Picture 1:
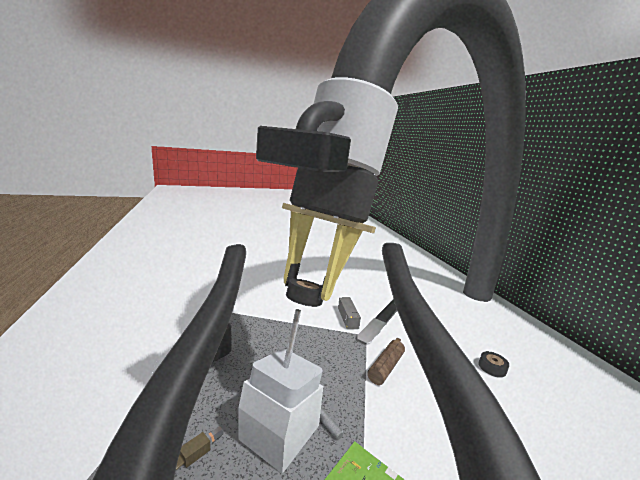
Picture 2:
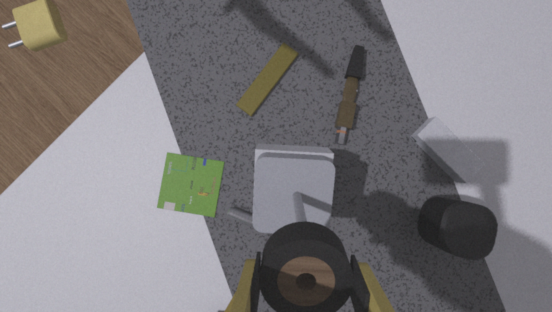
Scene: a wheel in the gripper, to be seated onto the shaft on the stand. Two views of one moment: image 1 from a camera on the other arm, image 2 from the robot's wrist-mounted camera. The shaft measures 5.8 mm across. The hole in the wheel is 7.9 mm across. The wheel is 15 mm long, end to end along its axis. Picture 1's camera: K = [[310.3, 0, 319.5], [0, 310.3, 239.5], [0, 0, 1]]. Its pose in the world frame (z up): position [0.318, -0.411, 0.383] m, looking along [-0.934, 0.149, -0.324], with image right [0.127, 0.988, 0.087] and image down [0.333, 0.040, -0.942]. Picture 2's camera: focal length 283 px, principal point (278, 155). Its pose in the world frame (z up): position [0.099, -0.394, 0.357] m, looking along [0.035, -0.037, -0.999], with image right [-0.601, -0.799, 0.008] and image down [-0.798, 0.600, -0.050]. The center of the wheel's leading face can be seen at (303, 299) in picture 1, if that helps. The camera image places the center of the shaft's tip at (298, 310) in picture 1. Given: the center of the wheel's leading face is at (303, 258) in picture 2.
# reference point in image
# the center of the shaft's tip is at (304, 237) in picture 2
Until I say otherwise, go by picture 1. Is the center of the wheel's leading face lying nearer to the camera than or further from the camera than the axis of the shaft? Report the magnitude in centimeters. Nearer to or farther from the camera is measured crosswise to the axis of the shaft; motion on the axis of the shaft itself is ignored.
further, 0.39 cm
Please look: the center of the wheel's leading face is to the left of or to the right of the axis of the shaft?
right
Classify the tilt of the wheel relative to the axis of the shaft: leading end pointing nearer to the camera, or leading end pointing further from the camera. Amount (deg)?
nearer, 1.8 degrees
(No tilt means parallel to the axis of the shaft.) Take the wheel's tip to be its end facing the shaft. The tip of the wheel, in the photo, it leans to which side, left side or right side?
left
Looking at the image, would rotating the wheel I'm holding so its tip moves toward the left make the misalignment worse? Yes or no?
Yes
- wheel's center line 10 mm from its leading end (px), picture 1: (306, 289)
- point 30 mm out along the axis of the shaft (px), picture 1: (305, 279)
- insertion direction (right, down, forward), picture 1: [-0.22, 0.97, 0.11]
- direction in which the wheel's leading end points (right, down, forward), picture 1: [-0.26, 0.96, 0.08]
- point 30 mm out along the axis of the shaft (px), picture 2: (311, 277)
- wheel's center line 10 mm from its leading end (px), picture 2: (305, 273)
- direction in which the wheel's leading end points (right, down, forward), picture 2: [0.03, -0.24, 0.97]
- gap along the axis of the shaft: 0.96 cm
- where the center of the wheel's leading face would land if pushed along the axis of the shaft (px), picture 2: (302, 246)
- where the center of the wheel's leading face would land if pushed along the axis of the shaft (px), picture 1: (301, 309)
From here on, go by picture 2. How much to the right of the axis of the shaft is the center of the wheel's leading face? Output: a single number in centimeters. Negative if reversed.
-0.16
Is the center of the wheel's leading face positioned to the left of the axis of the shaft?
yes
